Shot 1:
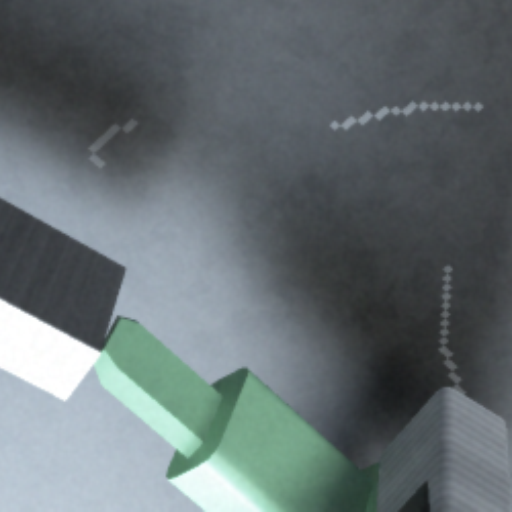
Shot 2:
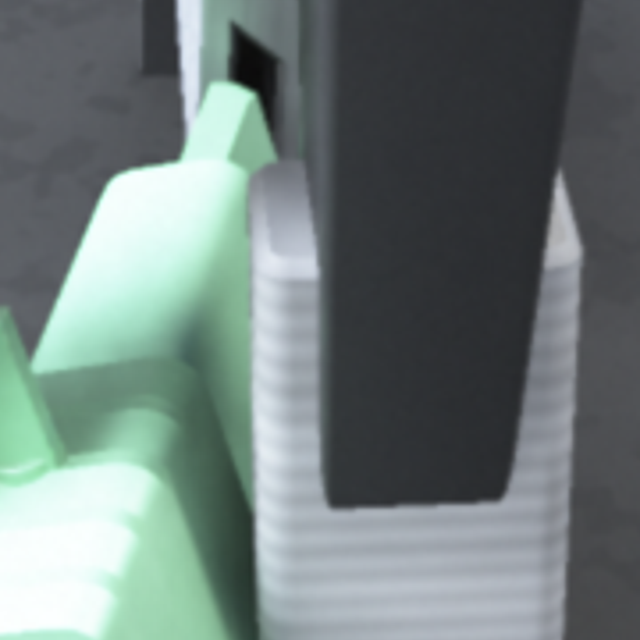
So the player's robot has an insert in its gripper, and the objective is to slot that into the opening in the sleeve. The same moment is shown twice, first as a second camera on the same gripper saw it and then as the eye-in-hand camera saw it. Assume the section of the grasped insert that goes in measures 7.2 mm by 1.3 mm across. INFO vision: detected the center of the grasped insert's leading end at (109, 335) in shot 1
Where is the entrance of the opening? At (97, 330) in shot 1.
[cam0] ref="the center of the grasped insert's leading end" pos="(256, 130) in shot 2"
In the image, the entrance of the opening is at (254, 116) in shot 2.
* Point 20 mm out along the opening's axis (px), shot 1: (299, 439)
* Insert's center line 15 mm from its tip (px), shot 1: (234, 444)
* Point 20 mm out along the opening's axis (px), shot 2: (282, 376)
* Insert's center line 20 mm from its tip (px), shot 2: (164, 385)
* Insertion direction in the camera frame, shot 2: [-0.02, -0.60, 0.80]
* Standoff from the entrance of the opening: 0.1 cm
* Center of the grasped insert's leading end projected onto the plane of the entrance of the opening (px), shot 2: (255, 118)
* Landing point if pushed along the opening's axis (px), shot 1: (98, 329)

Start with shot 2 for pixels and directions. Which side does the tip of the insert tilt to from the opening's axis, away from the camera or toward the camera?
Away

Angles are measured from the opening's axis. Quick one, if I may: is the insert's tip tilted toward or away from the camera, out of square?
Away

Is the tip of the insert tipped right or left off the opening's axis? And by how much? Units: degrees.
14° right

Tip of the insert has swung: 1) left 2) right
2

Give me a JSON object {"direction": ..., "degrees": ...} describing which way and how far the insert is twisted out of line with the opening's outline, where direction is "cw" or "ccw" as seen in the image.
{"direction": "ccw", "degrees": 19}

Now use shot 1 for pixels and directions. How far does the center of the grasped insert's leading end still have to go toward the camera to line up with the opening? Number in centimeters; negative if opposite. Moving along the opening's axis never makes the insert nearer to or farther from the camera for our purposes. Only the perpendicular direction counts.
0.0
